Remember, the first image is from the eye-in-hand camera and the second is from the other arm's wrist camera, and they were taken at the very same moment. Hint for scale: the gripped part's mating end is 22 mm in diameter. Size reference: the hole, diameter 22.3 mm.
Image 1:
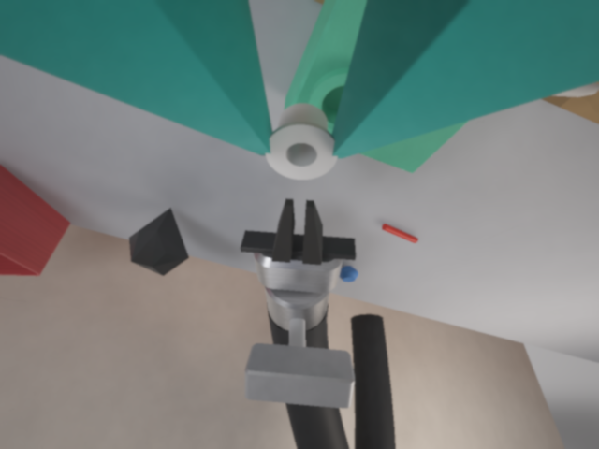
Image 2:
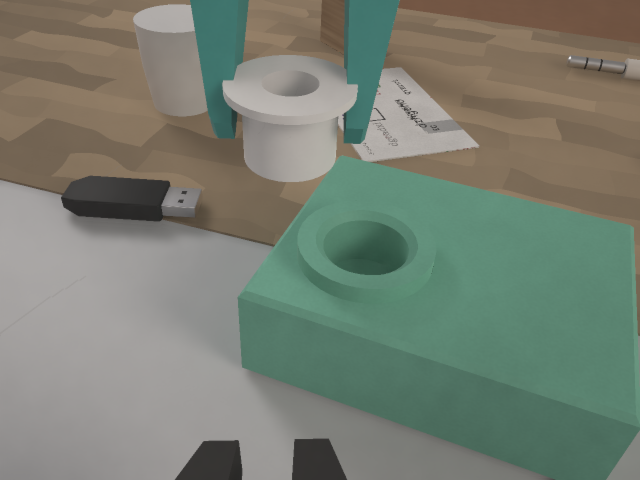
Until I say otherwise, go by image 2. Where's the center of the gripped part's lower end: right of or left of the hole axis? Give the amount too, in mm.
Left, 20.4 mm
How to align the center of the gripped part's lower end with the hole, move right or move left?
Right
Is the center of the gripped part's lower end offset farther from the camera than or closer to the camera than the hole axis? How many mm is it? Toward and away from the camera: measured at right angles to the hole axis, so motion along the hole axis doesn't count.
Farther, 4.1 mm
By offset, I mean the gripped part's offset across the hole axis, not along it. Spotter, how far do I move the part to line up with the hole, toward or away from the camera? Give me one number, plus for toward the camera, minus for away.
+4.1 mm
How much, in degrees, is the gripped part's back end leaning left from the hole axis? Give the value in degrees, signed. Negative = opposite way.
0
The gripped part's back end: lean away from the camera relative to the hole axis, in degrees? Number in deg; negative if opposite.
-1
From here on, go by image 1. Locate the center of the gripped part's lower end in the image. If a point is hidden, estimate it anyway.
[302, 125]
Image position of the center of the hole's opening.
[343, 109]
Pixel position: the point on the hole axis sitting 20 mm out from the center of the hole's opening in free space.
[346, 134]
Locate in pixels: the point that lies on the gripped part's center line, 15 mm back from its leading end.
[301, 148]
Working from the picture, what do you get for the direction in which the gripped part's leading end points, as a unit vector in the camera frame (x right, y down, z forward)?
[0.04, -0.84, 0.54]
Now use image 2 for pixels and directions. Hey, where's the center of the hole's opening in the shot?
[366, 240]
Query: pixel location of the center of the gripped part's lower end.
[290, 155]
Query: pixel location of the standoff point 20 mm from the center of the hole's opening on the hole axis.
[374, 175]
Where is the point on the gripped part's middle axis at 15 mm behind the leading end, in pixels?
[290, 98]
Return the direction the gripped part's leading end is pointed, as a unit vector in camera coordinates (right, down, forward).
[-0.04, 0.76, 0.65]
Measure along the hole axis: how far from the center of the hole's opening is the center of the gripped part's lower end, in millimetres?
21.3 mm
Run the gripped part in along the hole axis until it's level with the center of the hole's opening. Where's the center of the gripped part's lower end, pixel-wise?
[289, 225]
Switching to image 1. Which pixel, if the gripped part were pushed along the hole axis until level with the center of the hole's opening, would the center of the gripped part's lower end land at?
[303, 98]
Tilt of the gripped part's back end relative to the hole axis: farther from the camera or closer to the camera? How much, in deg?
Farther, 1°
